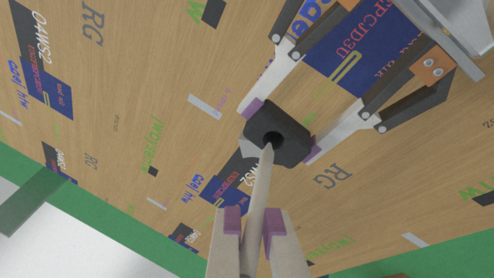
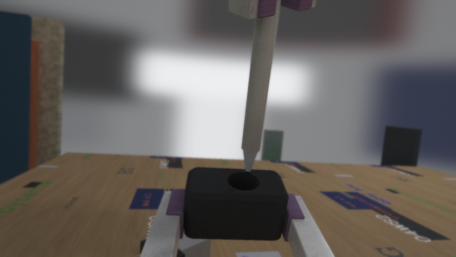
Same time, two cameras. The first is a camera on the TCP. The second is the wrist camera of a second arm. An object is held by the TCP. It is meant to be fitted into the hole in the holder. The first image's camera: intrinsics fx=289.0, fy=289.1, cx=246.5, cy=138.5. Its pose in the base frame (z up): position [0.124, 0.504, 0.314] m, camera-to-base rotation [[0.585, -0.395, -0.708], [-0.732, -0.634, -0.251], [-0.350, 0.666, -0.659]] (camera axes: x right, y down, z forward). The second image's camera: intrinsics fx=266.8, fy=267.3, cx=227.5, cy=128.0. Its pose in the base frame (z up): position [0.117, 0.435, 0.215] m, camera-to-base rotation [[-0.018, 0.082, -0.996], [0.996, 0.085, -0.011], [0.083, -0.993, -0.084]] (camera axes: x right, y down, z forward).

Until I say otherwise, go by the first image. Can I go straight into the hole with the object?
Yes. It's lined up and straight, so push it straight in.

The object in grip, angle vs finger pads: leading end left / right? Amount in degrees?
Right, 11°

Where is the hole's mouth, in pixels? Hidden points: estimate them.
[273, 140]

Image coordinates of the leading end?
[269, 141]

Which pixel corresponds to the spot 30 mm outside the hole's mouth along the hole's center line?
[269, 167]

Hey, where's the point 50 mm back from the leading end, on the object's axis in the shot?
[260, 191]

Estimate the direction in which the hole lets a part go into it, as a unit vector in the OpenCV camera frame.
[0.16, -0.52, 0.84]

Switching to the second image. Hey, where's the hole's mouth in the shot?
[243, 180]

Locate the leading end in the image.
[247, 177]

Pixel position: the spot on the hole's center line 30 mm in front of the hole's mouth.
[250, 118]

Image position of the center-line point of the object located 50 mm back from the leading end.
[260, 66]

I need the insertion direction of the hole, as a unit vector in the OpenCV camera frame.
[-0.07, 0.92, 0.38]

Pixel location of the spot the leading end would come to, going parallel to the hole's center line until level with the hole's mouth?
[246, 179]

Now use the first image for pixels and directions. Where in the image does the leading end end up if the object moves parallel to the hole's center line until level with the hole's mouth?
[270, 140]

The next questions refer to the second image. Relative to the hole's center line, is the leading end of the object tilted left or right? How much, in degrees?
0°
